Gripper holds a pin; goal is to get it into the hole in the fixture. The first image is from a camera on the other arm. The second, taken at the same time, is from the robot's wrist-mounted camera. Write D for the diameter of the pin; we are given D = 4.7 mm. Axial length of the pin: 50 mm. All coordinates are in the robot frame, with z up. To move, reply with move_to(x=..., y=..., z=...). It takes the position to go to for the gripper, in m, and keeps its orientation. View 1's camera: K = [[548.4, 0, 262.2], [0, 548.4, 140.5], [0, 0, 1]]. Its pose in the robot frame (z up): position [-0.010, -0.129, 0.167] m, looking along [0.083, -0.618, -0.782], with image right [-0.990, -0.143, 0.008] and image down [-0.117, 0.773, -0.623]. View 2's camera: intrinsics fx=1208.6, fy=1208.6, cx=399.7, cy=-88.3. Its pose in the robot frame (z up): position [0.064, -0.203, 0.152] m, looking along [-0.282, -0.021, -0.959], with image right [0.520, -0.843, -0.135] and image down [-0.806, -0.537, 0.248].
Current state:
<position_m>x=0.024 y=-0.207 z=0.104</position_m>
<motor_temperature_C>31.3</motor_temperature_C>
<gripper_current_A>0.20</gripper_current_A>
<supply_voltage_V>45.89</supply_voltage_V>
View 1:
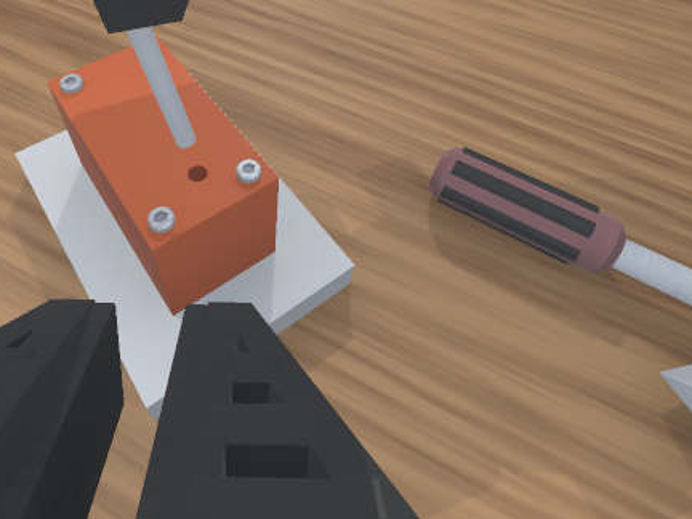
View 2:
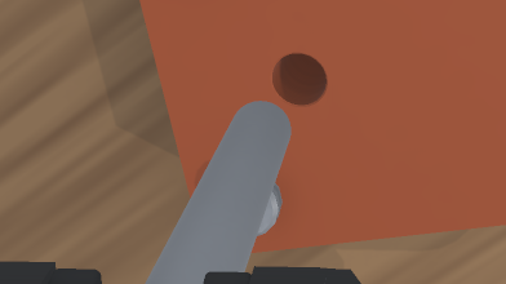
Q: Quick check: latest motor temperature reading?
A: 31.3 C
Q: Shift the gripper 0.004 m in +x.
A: move_to(x=0.028, y=-0.207, z=0.104)
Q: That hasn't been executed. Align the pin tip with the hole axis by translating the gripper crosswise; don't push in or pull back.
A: move_to(x=0.023, y=-0.208, z=0.104)
